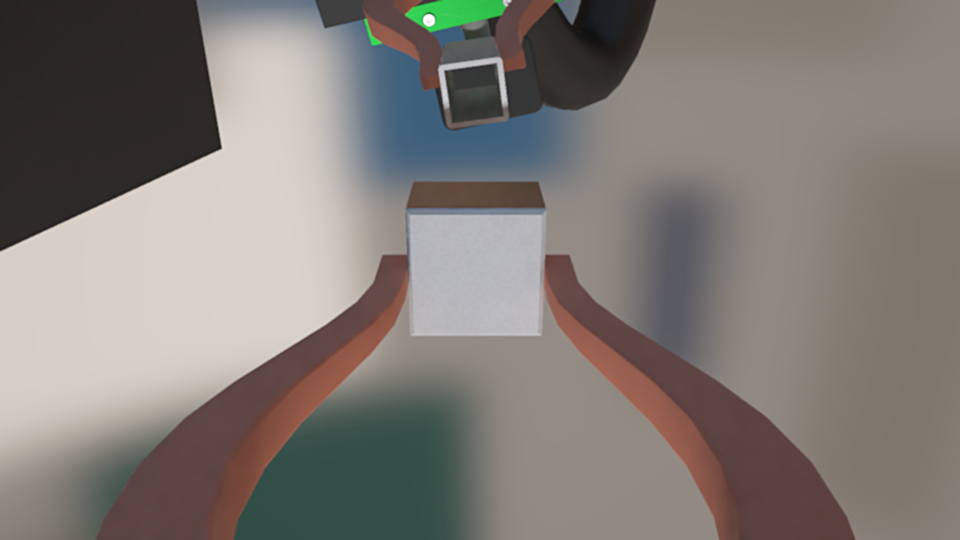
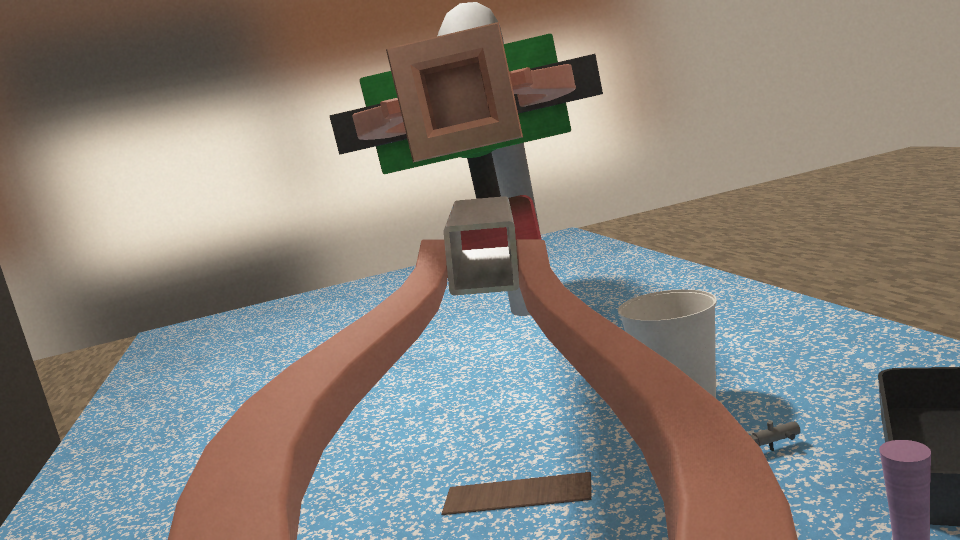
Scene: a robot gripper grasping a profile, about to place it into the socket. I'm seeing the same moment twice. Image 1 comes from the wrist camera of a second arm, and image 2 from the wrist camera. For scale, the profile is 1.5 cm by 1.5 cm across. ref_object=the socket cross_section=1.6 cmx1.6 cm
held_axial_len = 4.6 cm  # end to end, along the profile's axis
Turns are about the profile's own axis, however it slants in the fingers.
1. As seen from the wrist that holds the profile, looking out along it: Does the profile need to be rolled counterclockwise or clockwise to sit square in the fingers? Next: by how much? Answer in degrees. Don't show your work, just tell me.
Clockwise, 5 degrees
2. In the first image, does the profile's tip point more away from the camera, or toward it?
Toward
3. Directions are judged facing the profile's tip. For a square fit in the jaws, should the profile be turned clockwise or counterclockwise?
Counterclockwise
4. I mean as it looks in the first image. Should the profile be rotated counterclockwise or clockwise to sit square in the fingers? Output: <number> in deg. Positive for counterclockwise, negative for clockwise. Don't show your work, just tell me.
5
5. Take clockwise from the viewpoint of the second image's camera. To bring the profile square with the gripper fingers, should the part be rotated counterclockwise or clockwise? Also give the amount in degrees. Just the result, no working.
Clockwise, 5 degrees
